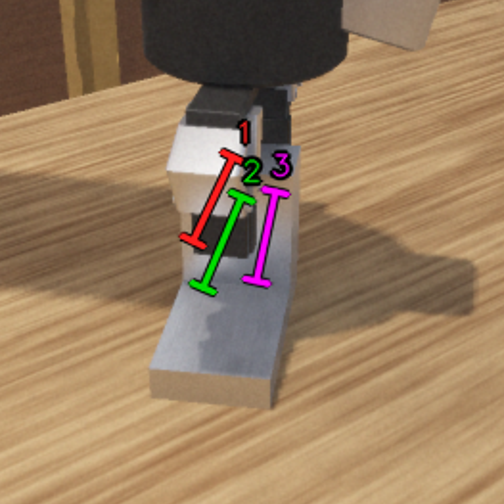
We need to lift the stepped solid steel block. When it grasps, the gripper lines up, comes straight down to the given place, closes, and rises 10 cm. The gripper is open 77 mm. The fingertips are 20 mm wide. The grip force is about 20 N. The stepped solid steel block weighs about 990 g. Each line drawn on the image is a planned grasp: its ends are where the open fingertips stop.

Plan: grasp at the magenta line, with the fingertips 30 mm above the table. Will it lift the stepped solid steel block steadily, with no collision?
Yes.
